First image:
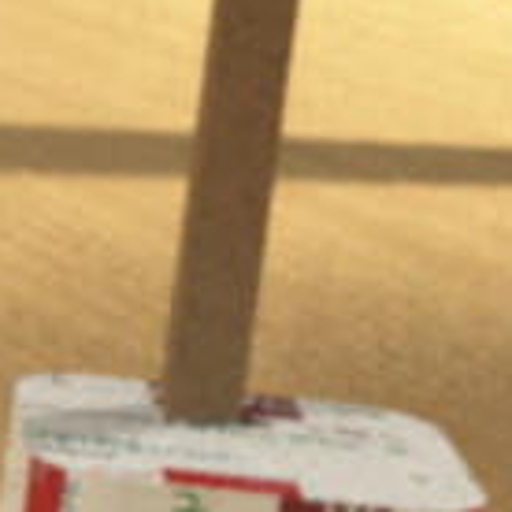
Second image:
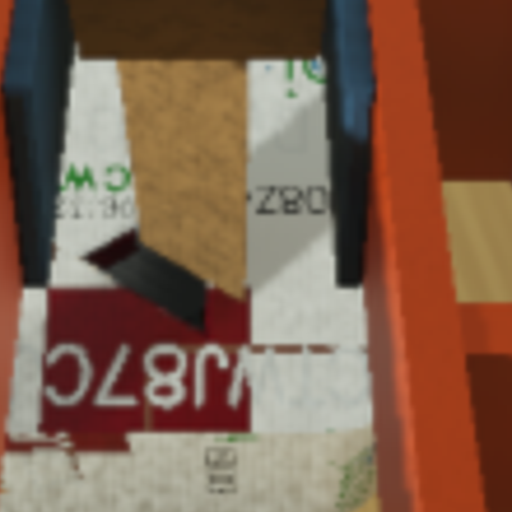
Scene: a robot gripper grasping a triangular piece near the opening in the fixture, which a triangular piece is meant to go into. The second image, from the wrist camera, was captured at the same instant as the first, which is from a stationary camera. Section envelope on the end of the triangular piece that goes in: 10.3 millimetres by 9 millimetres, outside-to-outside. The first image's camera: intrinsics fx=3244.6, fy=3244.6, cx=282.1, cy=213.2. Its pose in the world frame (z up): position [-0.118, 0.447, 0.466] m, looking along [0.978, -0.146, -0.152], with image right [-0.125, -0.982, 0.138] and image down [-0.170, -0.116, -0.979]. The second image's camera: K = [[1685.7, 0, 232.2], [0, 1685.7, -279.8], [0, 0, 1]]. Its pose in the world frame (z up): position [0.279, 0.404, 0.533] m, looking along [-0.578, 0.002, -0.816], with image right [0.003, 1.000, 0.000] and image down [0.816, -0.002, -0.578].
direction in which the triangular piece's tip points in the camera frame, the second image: [0.00, 0.58, 0.82]
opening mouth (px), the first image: [222, 417]
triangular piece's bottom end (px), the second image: [210, 242]

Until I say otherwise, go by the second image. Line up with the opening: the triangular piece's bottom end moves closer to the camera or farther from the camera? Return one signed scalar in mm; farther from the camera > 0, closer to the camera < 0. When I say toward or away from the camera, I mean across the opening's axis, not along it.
-0.8
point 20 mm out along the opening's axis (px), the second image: [154, 172]

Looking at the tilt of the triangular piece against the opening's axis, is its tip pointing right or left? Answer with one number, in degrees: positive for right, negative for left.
0

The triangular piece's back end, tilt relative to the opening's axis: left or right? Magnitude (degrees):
0 deg
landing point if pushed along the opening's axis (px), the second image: [210, 243]
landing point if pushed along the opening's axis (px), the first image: [188, 416]
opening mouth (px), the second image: [163, 256]
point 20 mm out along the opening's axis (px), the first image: [246, 242]
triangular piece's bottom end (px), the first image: [188, 414]
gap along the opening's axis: 0.2 mm
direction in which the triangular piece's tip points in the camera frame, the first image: [-0.14, 0.98, 0.15]
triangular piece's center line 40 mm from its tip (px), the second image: [203, 48]
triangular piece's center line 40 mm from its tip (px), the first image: [237, 59]

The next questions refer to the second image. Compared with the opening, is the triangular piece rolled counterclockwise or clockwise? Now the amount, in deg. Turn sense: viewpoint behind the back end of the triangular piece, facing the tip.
0 deg

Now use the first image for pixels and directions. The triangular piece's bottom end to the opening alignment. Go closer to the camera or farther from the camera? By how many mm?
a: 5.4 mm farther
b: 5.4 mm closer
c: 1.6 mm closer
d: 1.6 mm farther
d

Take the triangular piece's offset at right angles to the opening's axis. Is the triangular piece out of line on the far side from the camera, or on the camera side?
On the camera side, 1.6 mm.

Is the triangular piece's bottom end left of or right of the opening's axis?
left

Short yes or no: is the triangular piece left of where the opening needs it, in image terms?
Yes
